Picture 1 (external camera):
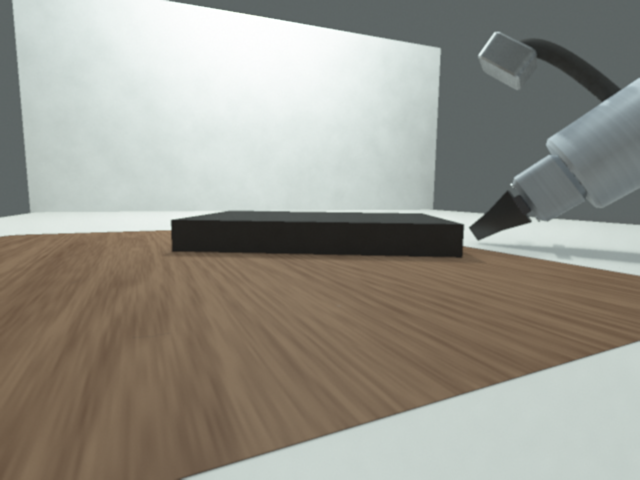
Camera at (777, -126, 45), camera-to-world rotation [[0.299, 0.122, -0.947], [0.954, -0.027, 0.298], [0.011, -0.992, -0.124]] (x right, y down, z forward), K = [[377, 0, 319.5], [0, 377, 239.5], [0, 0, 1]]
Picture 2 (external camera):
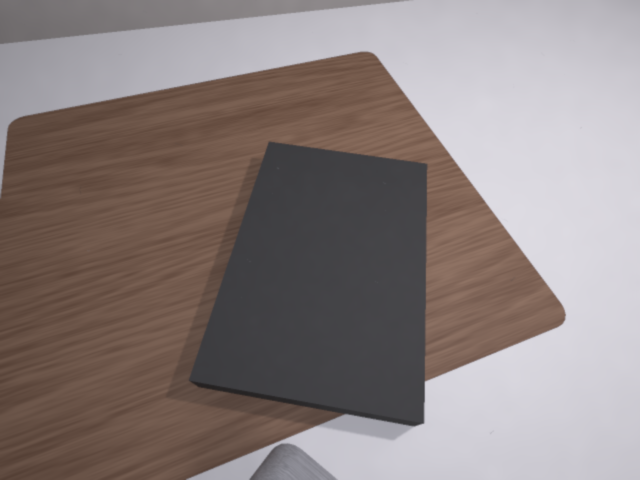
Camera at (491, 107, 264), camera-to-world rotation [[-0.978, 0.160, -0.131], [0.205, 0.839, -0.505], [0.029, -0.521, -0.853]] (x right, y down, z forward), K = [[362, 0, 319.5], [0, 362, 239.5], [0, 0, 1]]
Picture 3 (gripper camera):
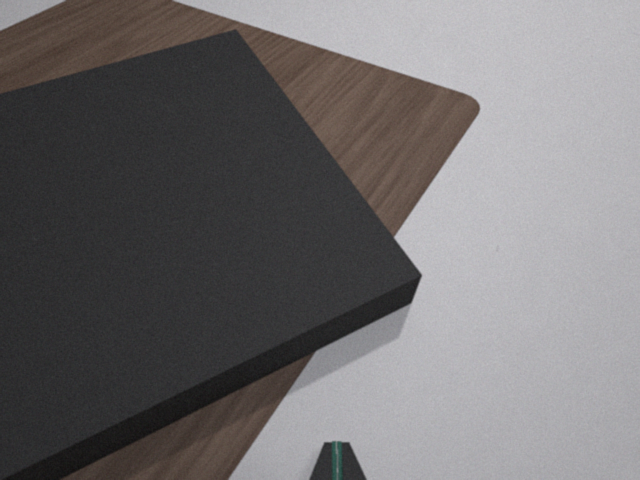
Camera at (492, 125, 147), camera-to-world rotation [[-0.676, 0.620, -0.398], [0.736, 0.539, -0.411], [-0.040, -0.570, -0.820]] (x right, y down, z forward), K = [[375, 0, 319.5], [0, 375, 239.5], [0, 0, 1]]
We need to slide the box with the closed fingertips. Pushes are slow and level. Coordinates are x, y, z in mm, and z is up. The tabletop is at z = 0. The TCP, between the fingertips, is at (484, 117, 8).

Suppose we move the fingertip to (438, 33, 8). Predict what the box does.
It slides, and turns counterclockwise by about 10° (seen from above).
